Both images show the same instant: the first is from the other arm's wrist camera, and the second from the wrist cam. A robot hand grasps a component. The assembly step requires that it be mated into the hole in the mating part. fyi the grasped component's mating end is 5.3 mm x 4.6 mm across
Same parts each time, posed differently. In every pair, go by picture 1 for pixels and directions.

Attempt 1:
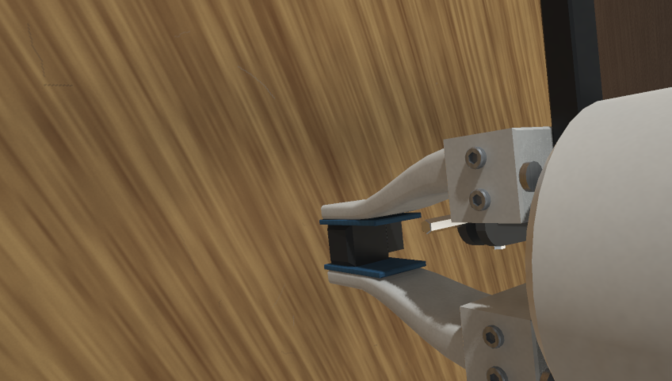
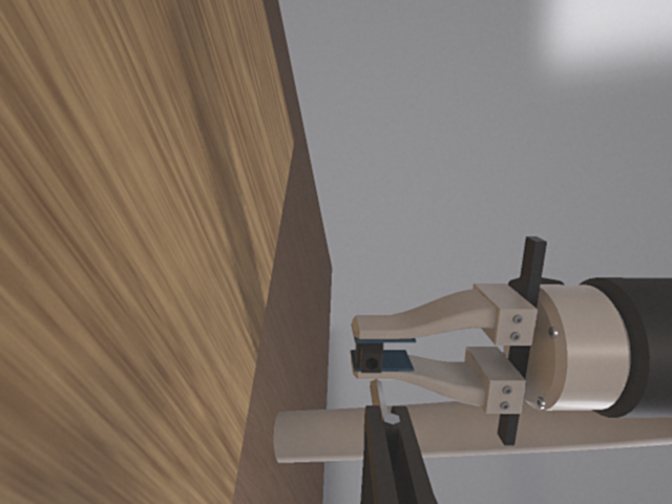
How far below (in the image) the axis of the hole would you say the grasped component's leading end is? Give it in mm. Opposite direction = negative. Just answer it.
0.0
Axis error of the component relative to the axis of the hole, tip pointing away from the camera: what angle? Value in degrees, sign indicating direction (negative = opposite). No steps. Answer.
0
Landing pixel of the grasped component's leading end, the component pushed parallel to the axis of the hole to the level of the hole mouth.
(393, 233)

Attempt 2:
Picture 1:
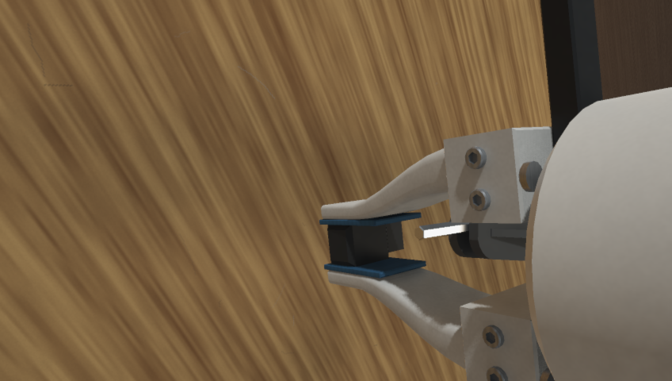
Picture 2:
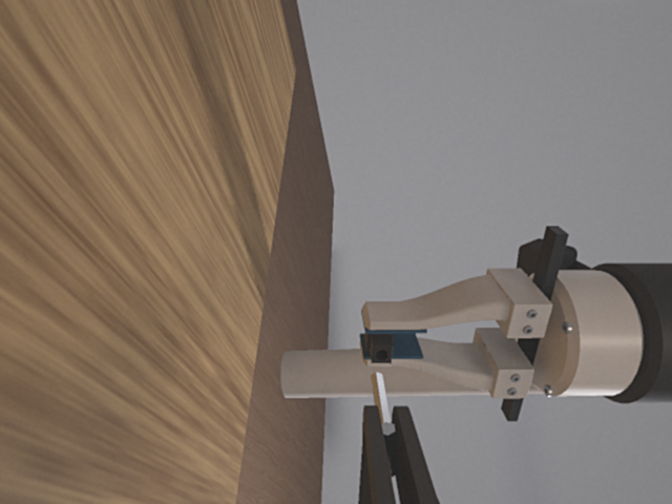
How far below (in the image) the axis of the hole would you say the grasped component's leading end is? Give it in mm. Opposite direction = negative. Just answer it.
1.7
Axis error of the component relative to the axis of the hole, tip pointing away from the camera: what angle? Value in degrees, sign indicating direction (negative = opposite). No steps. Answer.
0
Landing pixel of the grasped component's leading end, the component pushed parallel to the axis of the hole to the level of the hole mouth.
(386, 240)

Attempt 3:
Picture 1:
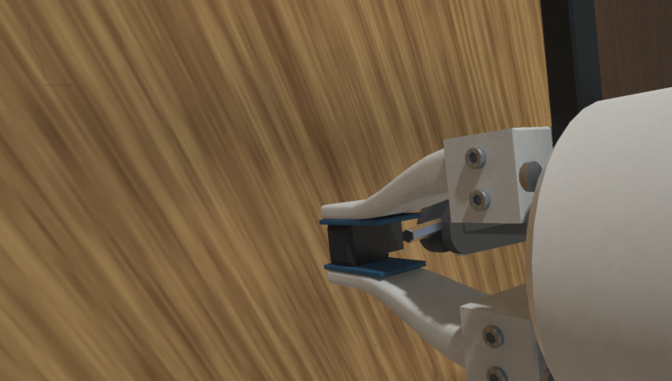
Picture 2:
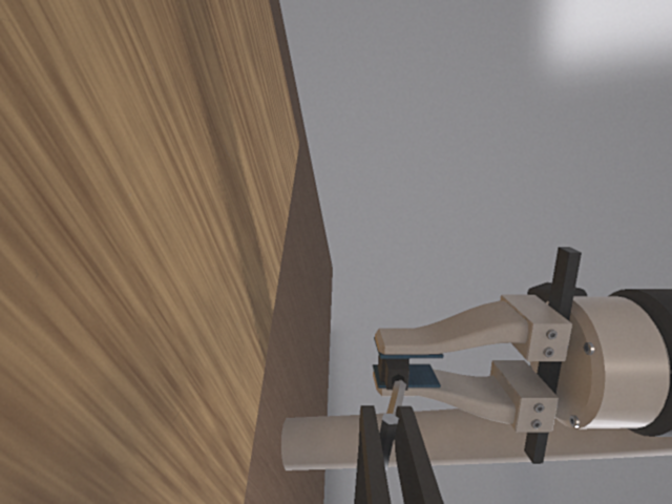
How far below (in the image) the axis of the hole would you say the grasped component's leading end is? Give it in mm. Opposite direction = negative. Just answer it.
1.8
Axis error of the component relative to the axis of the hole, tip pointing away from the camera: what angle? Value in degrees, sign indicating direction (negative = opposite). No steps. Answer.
-16
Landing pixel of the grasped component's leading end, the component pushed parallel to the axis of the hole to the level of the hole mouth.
(393, 239)

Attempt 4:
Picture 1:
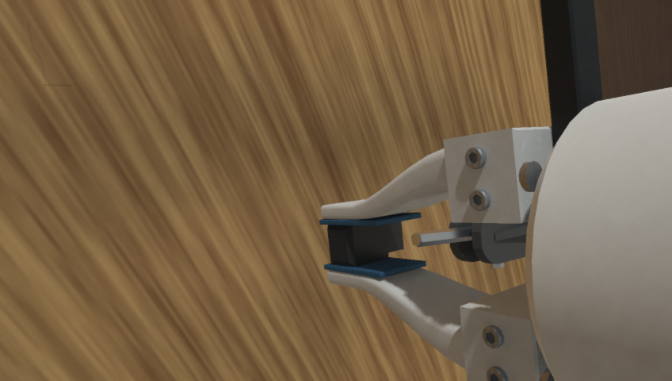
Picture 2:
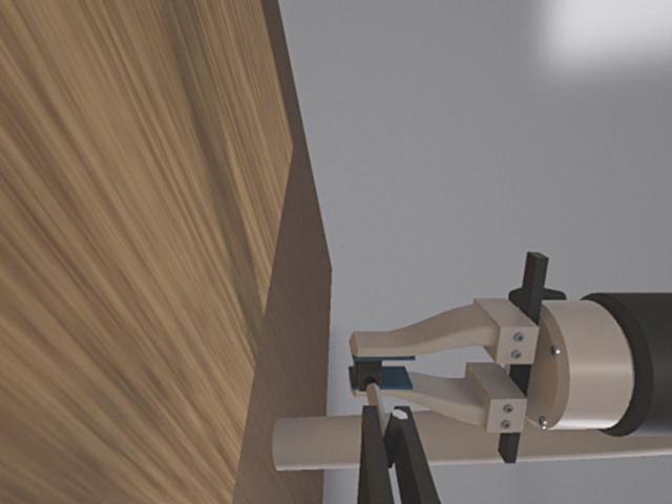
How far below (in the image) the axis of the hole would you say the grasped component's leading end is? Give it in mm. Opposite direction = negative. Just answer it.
3.6
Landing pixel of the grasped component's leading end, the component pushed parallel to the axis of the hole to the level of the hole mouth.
(394, 244)

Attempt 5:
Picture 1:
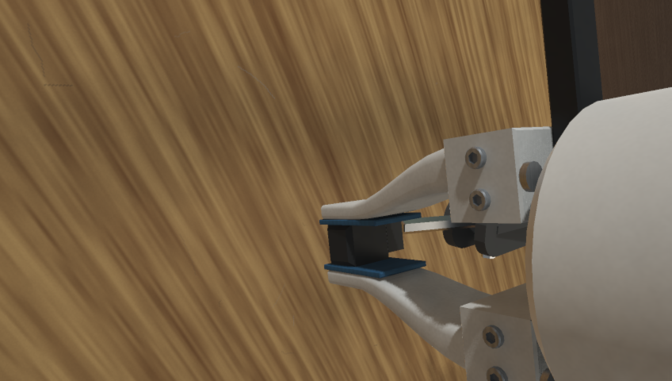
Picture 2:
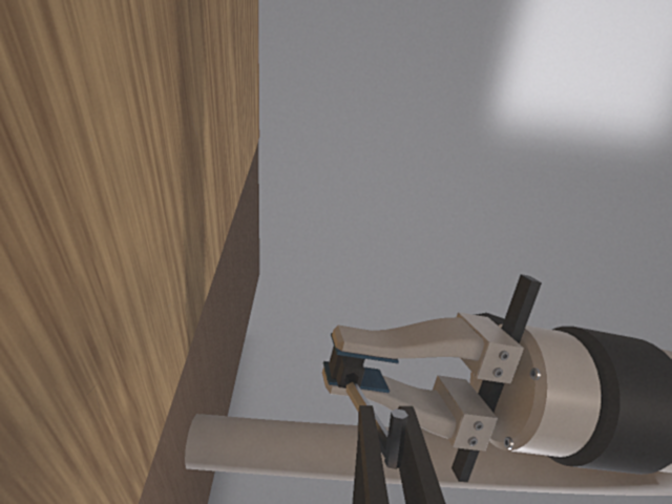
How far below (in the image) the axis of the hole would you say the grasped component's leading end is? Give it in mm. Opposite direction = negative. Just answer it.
-1.8
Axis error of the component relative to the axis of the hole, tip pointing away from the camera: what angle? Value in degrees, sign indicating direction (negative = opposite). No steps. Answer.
8
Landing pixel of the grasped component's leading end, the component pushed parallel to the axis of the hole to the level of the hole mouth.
(392, 228)

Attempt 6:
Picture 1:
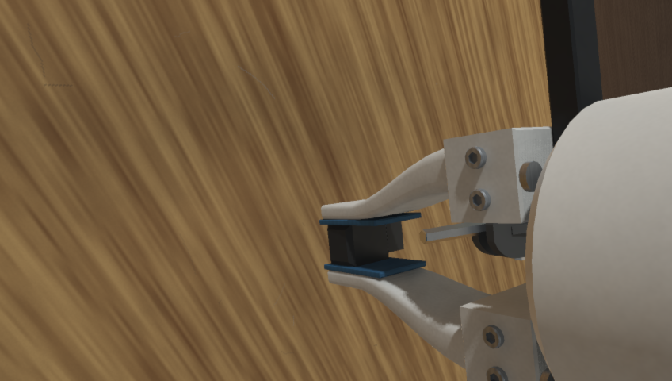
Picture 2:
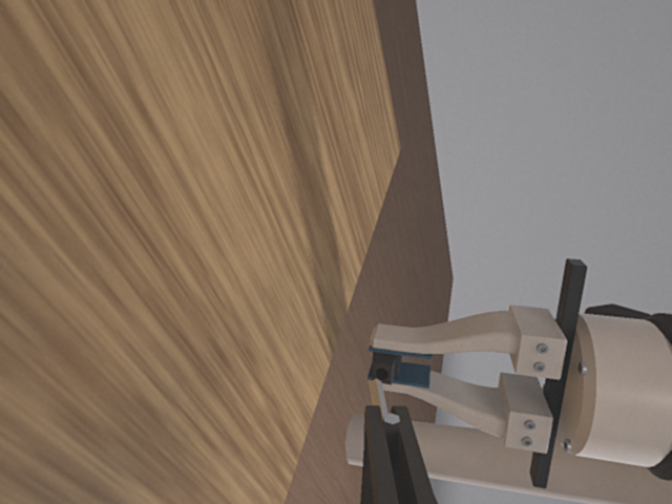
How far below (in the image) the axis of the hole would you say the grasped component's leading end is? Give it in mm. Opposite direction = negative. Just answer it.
3.2
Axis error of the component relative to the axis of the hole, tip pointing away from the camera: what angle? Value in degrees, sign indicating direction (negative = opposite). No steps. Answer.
16
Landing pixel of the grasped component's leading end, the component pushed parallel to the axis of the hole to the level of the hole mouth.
(394, 243)
